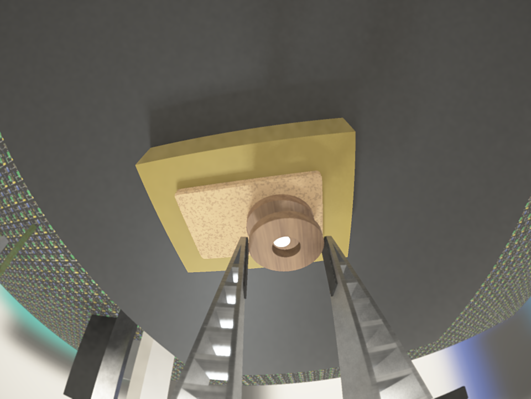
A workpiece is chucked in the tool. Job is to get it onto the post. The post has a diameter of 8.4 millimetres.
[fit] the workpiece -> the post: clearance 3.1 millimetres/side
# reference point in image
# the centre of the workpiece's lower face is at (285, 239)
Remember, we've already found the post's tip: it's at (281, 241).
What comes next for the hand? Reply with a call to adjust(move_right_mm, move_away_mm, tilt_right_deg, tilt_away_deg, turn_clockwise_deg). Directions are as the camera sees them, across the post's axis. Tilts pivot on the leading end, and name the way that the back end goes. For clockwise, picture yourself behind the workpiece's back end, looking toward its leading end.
adjust(-2.1, 1.1, 0, 1, 0)
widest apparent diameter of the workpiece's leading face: 73 px
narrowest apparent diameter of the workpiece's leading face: 52 px
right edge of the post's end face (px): (289, 240)
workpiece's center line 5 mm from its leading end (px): (286, 246)
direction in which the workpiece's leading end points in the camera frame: [0.01, -0.56, 0.83]
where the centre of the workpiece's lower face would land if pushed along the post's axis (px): (285, 239)
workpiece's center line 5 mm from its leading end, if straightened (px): (286, 246)
